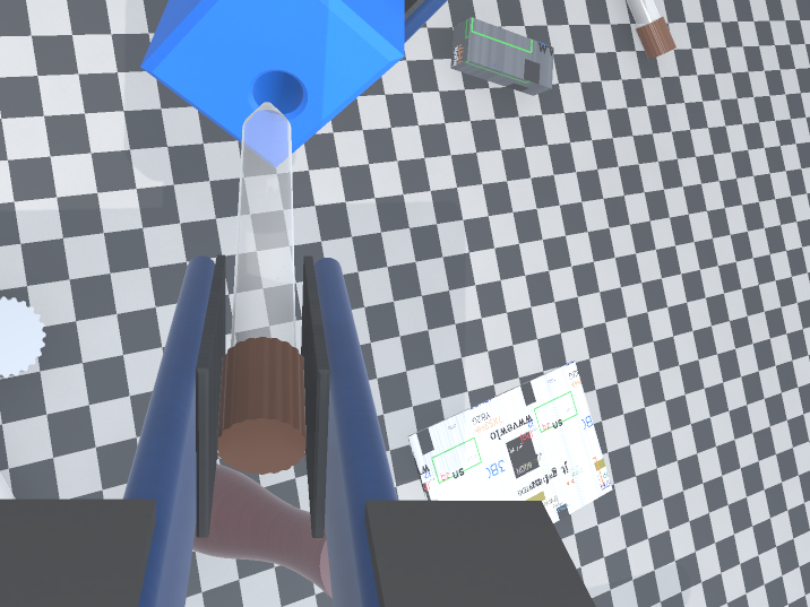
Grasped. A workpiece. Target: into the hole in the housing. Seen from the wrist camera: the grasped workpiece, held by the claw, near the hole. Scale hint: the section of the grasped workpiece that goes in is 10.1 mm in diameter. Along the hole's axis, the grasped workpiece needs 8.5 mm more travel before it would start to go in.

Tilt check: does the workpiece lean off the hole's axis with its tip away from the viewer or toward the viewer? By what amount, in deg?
3 degrees away

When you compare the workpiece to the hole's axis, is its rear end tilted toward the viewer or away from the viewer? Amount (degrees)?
3 degrees toward

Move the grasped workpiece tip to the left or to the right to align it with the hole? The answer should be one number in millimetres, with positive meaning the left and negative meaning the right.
-1.7

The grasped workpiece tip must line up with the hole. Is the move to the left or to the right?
right

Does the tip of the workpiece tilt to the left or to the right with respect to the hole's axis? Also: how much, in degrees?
6 degrees left

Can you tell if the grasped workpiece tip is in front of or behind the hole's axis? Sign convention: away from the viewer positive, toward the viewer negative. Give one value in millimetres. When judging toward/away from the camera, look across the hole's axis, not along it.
-2.3

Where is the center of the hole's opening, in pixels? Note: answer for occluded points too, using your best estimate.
(277, 95)

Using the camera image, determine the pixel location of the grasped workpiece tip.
(267, 107)

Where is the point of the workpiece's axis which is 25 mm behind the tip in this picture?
(266, 175)

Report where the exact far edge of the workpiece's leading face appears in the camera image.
(266, 111)

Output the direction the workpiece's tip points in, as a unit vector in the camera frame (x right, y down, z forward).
[-0.02, -0.63, 0.78]

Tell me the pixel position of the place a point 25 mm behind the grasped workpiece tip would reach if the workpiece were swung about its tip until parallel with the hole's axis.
(252, 178)

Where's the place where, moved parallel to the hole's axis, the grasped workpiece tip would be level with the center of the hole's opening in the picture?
(271, 85)

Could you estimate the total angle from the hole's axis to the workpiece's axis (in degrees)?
6
